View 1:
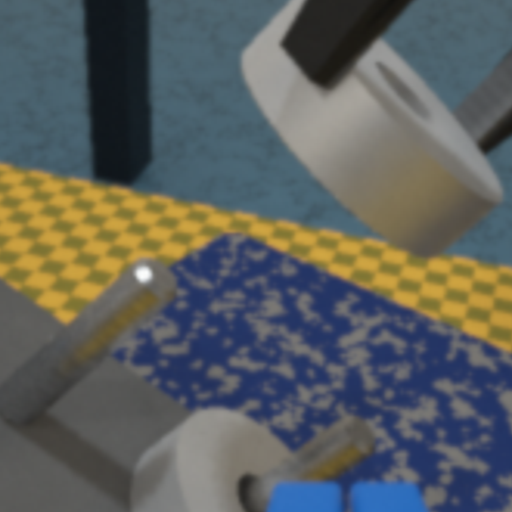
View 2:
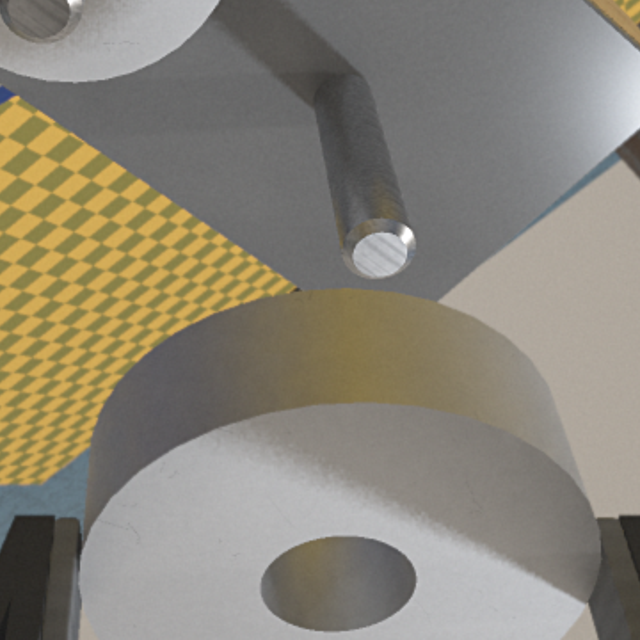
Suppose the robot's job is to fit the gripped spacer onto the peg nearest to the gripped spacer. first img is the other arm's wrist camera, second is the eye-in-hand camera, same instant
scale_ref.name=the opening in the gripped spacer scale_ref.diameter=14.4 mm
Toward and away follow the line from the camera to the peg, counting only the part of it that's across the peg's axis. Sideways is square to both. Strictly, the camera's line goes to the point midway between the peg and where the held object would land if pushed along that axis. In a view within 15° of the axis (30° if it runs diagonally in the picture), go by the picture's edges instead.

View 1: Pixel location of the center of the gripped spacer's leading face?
(345, 153)
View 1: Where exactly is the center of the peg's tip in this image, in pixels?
(161, 274)
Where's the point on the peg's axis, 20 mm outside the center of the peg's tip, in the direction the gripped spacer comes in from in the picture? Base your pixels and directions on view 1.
(240, 204)
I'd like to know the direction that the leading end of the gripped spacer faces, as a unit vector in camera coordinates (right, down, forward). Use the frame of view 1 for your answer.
[-0.69, 0.62, 0.37]
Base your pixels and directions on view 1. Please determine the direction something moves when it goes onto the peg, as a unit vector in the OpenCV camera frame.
[-0.72, 0.57, 0.39]
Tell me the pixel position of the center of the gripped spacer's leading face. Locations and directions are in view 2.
(323, 465)
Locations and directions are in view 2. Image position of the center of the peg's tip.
(380, 254)
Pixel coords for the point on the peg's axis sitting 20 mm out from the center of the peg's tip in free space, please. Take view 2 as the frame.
(404, 355)
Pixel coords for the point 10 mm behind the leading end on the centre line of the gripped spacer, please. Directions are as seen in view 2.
(333, 546)
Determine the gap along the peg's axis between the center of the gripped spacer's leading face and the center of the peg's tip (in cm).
3.68 cm
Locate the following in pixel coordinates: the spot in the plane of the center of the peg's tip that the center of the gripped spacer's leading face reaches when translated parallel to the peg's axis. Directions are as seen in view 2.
(295, 256)
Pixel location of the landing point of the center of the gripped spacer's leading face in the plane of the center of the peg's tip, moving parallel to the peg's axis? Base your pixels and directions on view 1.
(199, 279)
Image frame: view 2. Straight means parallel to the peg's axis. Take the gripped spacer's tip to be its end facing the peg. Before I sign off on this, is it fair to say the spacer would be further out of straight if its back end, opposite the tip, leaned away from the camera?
Yes
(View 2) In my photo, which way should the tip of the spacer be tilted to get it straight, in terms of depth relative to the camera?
Away from the camera
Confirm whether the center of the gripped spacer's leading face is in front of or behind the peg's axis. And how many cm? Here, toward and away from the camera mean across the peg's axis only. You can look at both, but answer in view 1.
Behind, 0.95 cm
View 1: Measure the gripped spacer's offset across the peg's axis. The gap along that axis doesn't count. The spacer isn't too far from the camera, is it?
Yes, it is.
